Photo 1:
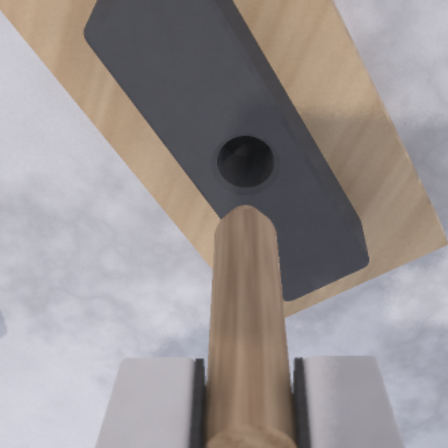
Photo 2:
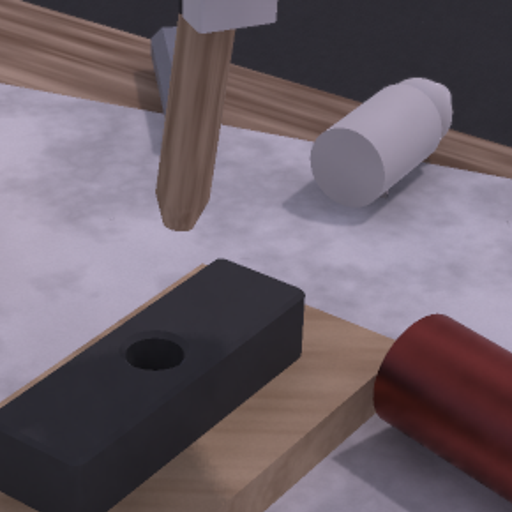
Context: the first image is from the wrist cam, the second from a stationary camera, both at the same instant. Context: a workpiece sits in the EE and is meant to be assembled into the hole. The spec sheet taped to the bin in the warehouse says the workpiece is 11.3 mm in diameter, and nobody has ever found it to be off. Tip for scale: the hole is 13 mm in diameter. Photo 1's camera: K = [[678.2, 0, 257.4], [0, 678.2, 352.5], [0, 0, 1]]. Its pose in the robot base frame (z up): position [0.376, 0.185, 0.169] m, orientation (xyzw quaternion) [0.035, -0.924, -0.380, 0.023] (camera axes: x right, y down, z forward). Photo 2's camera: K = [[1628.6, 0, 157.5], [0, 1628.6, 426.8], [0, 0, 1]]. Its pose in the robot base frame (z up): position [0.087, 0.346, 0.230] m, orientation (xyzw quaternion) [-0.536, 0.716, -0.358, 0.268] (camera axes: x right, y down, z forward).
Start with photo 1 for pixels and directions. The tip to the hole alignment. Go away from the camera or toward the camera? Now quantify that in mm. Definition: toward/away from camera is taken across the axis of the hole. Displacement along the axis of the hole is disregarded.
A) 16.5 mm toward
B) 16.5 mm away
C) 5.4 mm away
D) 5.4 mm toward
C

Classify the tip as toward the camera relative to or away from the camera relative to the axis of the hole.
Toward

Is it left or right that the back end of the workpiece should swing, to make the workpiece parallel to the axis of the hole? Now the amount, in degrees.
1° left

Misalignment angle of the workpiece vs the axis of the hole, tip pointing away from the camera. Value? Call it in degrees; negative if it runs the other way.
7
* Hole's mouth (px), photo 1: (245, 165)
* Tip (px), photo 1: (245, 221)
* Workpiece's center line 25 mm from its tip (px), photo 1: (246, 292)
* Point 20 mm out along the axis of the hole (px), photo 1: (246, 214)
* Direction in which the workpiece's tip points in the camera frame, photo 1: [-0.03, -0.61, 0.79]
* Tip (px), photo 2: (178, 224)
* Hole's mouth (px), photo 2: (154, 350)
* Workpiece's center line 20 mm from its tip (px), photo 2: (190, 136)
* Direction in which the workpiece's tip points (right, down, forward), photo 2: [-0.12, 0.81, 0.57]
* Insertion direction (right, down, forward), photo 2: [0.00, 0.80, 0.60]
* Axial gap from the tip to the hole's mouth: 30.3 mm
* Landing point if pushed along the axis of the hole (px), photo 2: (177, 344)
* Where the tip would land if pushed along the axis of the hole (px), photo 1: (244, 143)

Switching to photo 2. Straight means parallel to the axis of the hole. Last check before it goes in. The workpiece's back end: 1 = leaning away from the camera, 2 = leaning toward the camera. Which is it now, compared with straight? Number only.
1

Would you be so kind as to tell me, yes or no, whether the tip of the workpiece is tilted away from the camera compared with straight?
No
